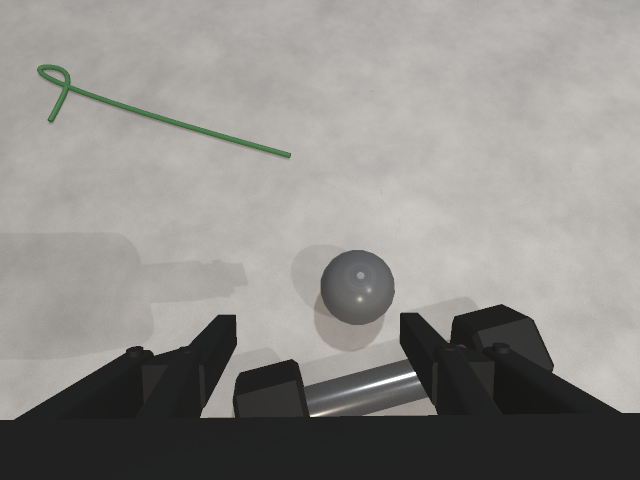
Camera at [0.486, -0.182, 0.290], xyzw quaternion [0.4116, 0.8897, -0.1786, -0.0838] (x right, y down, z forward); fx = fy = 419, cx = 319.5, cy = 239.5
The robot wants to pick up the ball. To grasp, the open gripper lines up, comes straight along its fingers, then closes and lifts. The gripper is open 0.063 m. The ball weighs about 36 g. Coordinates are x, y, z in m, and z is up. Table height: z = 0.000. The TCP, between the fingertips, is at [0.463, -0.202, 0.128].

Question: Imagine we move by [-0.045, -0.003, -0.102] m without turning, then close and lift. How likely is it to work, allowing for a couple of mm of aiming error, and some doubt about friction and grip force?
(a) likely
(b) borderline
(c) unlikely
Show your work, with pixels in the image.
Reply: Open fingertips: [311, 303] and [408, 302]
Their height above the table: 0.026 m
Way in: clear.
The fingers overlap it by 0.017 m from their tips.
Width at the pads: 0.045 m
Once gripped, the pads press on it about 20° from head-on.
Weight: about 36 g
Center of mass: [357, 287]
The pads can hold that.
Answer: a
